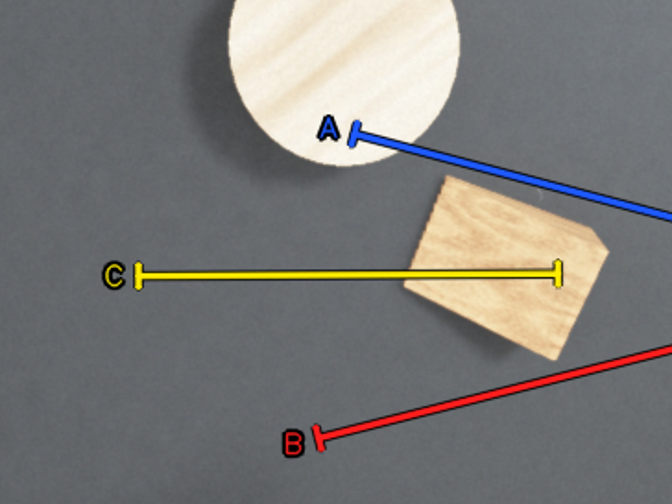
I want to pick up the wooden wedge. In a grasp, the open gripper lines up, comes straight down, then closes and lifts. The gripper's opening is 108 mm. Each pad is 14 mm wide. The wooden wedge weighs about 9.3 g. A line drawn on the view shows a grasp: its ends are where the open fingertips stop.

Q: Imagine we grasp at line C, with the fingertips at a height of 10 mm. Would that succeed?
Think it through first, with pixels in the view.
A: Open fingertips: [138, 276] and [558, 273]
Way in: a finger hits the wooden wedge at [585, 280].
Answer: No
